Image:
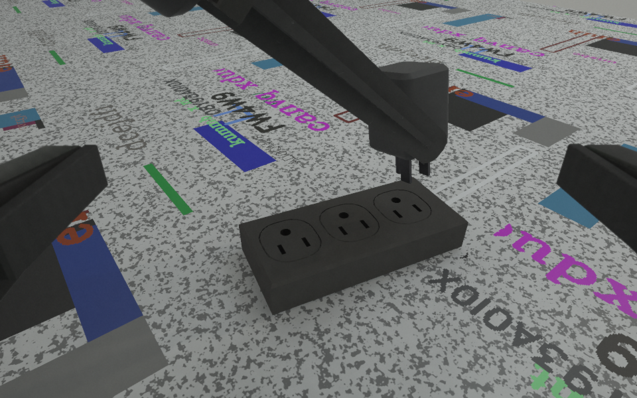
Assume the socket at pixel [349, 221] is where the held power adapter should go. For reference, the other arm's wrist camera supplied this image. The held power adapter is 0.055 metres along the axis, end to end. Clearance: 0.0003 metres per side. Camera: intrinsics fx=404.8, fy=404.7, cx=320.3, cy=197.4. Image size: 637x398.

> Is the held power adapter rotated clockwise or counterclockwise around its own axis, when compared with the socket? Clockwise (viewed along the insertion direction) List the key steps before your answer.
Across its tip, its midline runs from (398, 179) to (418, 171)
Matched to the socket, that would run from (396, 179) to (419, 172)
So it's rolled about 8° counterclockwise
So: counterclockwise
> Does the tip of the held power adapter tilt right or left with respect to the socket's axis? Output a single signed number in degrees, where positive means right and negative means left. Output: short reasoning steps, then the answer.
Tip at (408, 175)
50 mm back along its center line: (405, 77)
If it were straight, that would be at (423, 81)
The difference has a component of 17.1 px left
At about 2.23 px/mm, that's 17.1 / 2.23 = 7.7 mm
Its top leans asin(7.7 / 50) = 9° that way, so its tip points right
So: 9
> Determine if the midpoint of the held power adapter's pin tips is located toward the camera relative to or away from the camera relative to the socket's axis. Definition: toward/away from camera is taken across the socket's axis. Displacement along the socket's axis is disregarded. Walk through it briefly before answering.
Tip at (408, 175), socket at (349, 221)
Gap along the axis ≈ 20.3 mm
Pushed straight in, it lands at (403, 206)
Its miss has a component of 20.9 px away from the camera
Scale that way ≈ 1.13 px/mm
Offset = 20.9 / 1.13 = 18.5 mm
So: away
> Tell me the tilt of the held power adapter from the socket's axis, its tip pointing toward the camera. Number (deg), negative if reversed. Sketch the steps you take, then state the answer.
If it were straight, the held power adapter would be seen about 59° from end-on
It's seen about 66° from end-on
Its top leans 66 - 59 = 7° away from the camera, so its tip points toward the camera
So: 7
